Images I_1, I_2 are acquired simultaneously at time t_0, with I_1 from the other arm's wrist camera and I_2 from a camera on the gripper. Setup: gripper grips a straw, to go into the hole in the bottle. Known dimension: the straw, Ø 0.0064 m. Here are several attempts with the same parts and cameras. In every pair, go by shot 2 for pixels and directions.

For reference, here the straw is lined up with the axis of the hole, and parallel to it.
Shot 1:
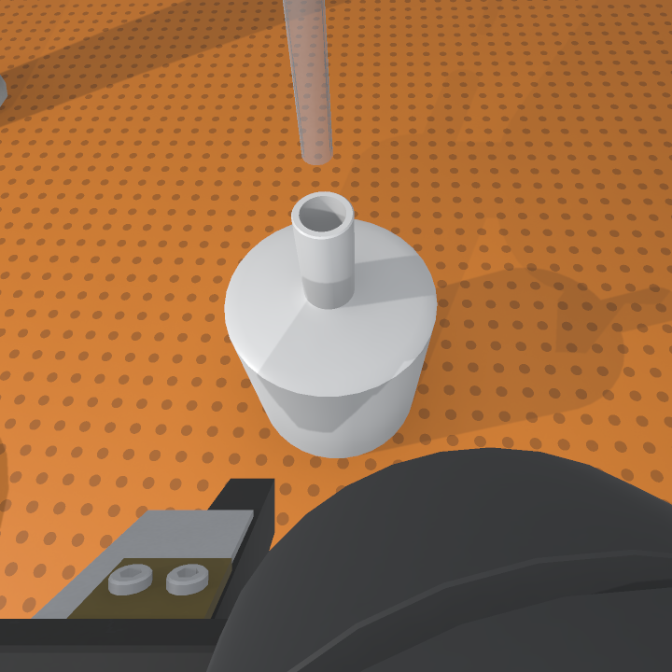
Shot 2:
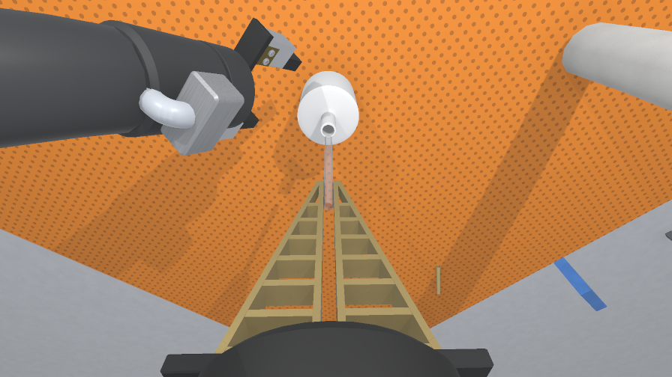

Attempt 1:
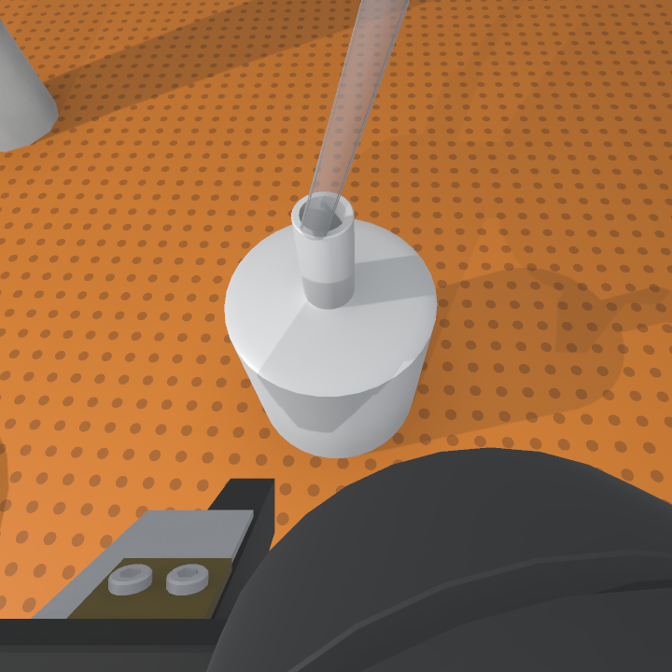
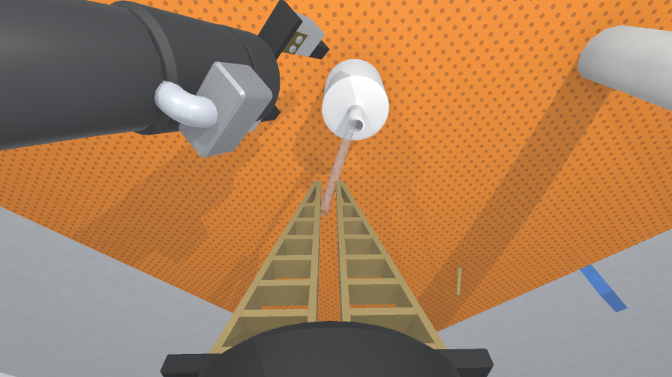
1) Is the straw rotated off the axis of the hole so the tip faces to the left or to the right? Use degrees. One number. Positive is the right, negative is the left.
12.7

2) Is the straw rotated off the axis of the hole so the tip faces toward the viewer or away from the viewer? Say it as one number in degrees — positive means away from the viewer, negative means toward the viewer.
-9.8

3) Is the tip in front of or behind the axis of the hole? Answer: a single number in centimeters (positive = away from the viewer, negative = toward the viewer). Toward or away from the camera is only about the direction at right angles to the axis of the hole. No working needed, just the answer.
-0.54
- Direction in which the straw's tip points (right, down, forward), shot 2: [0.22, -0.72, 0.66]

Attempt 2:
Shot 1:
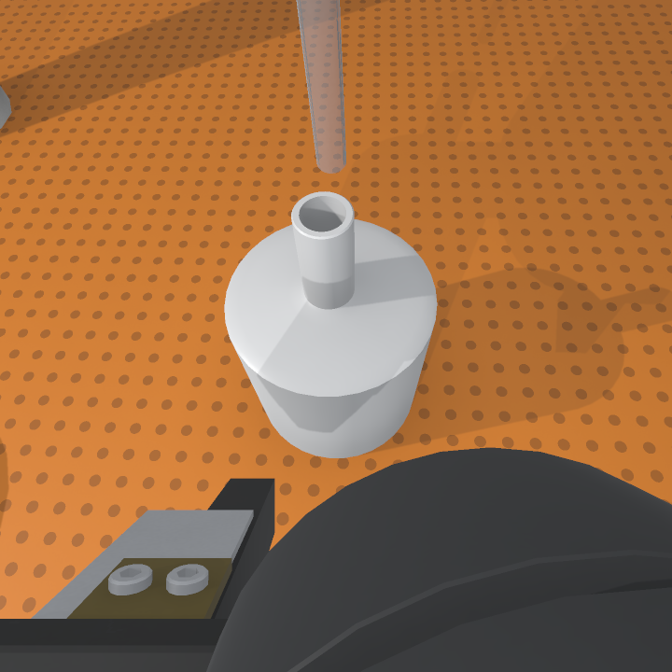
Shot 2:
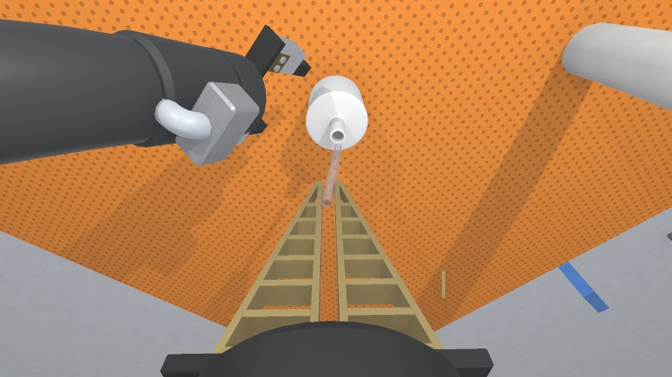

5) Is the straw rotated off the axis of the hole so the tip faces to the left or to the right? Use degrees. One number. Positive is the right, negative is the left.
5.3

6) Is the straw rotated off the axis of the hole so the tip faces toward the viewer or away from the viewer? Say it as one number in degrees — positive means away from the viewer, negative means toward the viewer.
6.2

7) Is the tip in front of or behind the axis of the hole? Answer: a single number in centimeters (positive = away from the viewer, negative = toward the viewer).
0.36
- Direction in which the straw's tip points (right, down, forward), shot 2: [0.08, -0.47, 0.88]

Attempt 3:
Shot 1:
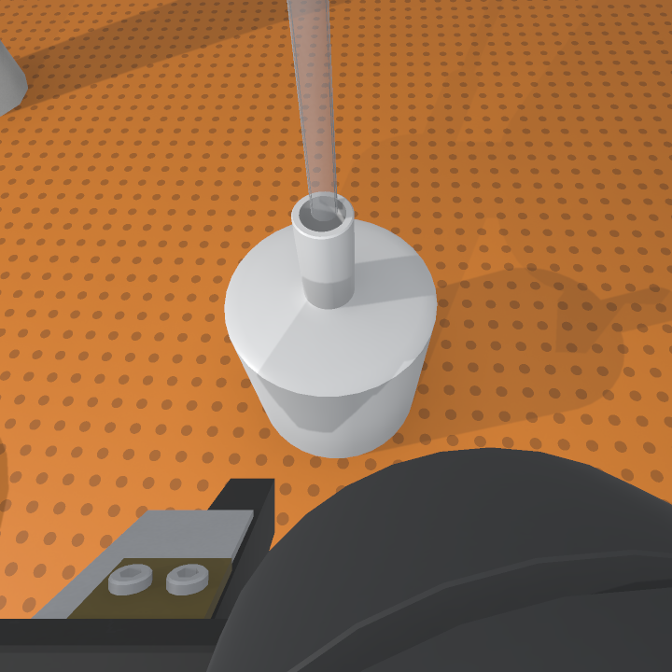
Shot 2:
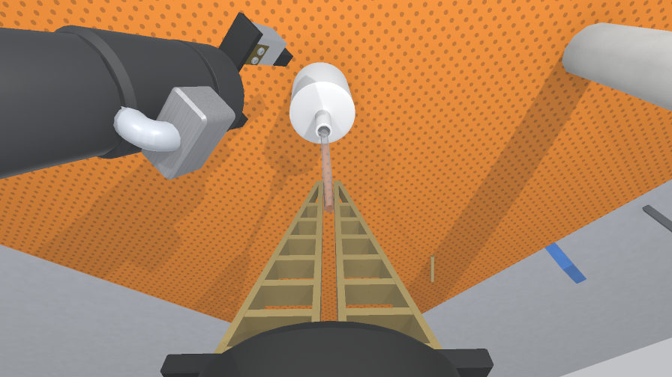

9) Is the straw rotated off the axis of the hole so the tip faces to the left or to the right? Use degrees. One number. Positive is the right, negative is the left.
0.3

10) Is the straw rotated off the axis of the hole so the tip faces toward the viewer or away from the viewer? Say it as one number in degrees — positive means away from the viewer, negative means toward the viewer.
-0.1

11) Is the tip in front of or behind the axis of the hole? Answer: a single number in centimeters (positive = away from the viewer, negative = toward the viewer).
0.06
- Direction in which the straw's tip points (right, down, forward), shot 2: [-0.06, -0.61, 0.79]

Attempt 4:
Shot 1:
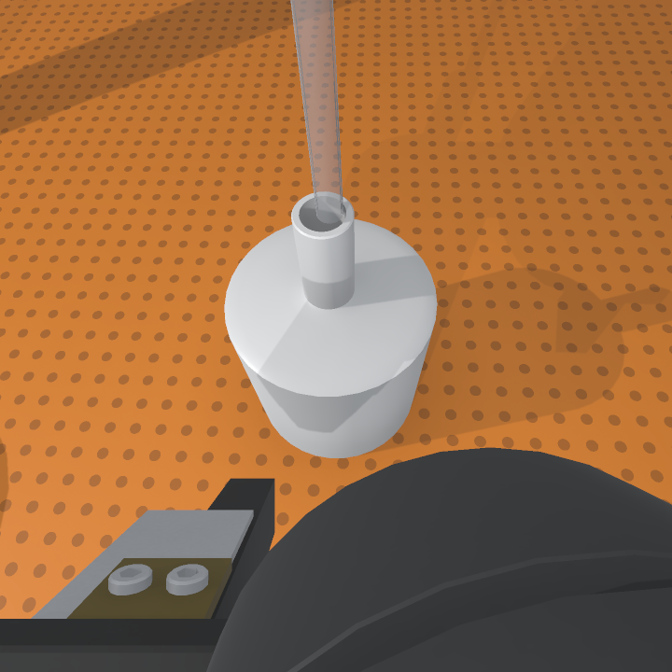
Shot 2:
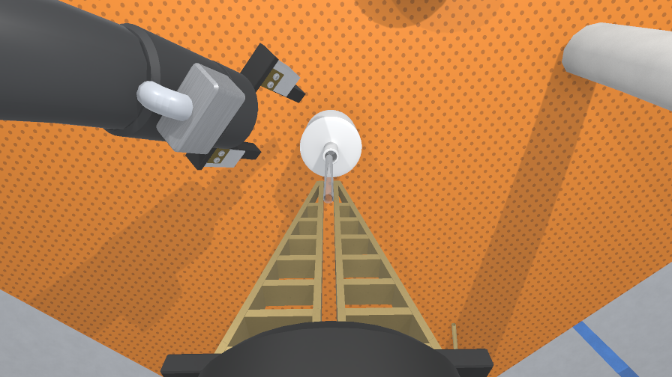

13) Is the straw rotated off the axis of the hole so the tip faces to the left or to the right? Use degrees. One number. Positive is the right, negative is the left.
0.0

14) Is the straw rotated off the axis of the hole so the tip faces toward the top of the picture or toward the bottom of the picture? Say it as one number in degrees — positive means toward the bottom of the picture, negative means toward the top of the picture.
0.7

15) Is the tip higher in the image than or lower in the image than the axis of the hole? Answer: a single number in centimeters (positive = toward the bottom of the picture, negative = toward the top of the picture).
0.10
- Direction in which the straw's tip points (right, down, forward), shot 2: [-0.02, -0.34, 0.94]

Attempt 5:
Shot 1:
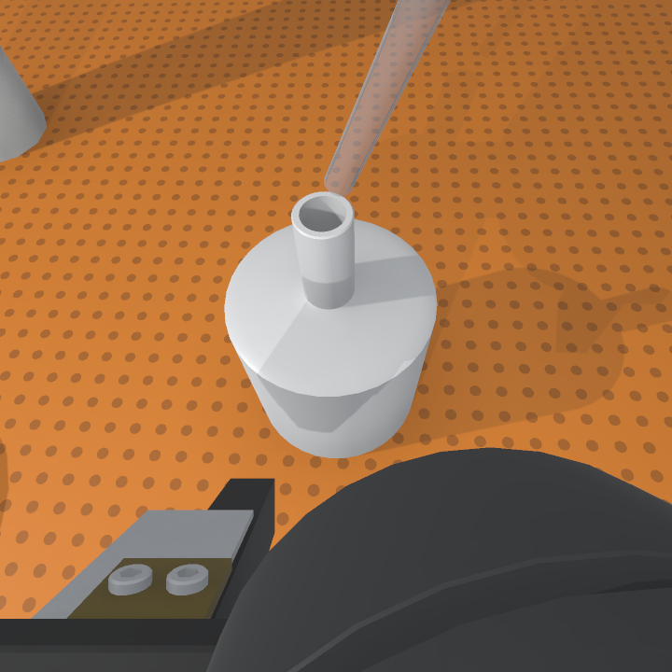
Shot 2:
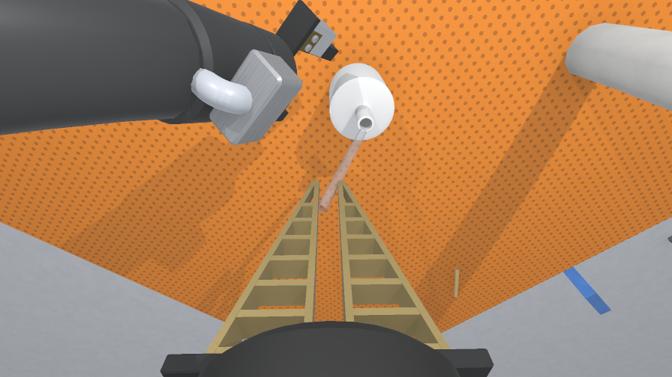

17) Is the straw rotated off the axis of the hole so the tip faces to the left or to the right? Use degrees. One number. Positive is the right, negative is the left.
20.9

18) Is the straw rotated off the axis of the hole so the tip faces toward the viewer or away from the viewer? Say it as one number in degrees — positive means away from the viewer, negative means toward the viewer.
-0.3

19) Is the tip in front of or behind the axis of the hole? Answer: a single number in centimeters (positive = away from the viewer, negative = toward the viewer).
0.12
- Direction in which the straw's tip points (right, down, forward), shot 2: [0.32, -0.61, 0.72]
